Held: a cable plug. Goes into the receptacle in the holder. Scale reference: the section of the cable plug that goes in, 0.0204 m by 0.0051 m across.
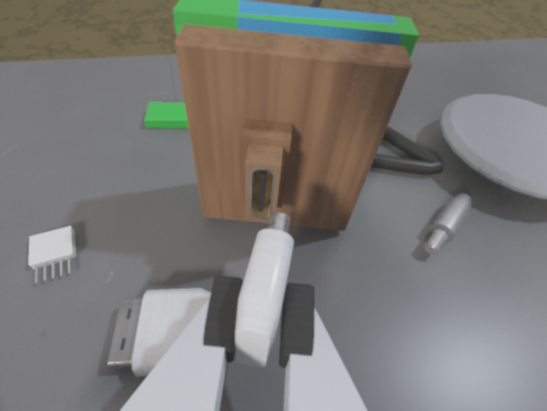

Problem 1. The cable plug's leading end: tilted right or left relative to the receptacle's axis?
right

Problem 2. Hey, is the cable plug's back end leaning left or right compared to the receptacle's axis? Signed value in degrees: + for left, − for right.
7.1

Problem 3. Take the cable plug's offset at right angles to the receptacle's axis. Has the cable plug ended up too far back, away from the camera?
Yes

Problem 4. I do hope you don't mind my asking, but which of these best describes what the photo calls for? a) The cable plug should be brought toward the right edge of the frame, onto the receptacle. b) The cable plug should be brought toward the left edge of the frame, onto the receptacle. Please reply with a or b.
b

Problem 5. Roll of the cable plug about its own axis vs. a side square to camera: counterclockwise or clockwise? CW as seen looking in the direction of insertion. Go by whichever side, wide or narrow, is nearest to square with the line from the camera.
counterclockwise

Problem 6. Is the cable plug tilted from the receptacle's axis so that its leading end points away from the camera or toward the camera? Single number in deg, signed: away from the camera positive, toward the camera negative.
3.6

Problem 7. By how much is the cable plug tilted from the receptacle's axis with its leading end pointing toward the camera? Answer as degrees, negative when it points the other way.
-3.6

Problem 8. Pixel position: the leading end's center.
(278, 237)

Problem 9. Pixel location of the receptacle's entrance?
(261, 196)

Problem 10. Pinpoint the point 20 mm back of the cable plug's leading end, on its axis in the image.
(262, 304)

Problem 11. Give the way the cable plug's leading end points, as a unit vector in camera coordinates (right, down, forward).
[0.19, -0.70, 0.68]

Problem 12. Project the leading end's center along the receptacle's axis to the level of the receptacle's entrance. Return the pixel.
(280, 204)
